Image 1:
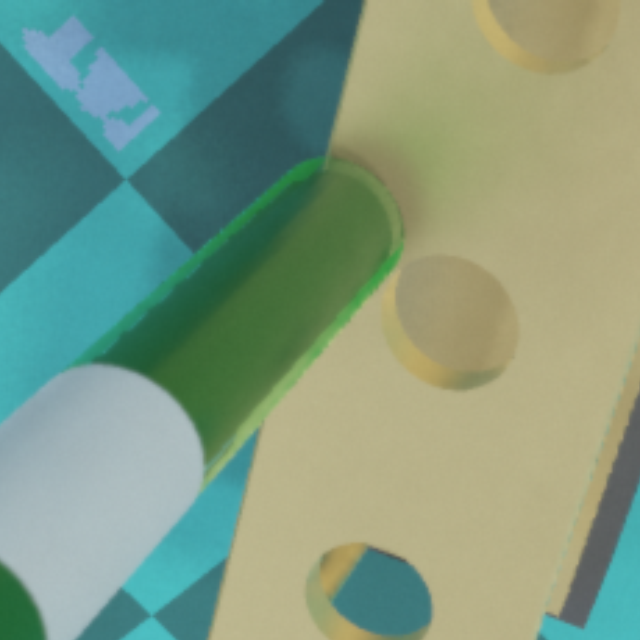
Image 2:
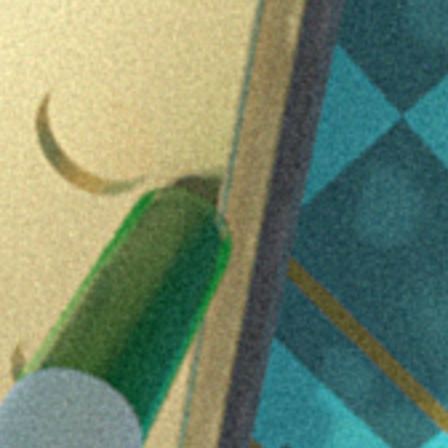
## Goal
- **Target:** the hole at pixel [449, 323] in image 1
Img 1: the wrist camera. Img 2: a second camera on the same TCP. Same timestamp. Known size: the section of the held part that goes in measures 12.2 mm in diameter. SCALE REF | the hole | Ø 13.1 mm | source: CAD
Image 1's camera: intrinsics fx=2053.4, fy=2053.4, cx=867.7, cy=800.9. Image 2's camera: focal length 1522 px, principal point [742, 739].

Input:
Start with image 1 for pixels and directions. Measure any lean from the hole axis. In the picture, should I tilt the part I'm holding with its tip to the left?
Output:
Yes

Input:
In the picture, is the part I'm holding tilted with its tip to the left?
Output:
No

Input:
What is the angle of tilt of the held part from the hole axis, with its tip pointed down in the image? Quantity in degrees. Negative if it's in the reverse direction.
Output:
-1.5

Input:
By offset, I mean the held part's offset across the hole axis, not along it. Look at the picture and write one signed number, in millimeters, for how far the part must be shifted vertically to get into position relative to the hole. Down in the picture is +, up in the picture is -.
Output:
+10.3 mm

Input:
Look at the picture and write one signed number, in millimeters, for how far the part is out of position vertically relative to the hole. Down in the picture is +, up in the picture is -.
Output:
-10.3 mm
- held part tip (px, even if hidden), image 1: [341, 222]
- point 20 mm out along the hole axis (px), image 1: [394, 400]
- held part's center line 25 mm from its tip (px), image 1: [245, 318]
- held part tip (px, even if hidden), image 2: [181, 235]
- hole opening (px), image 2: [95, 139]
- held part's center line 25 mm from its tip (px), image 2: [134, 319]
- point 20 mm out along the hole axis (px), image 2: [45, 201]
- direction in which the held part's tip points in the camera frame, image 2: [-0.09, -0.61, 0.79]
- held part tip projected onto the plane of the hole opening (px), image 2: [186, 225]
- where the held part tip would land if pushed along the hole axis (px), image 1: [351, 212]

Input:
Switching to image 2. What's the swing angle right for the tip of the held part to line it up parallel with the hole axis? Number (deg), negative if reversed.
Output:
1.6

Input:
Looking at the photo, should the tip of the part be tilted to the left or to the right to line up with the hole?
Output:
To the right.
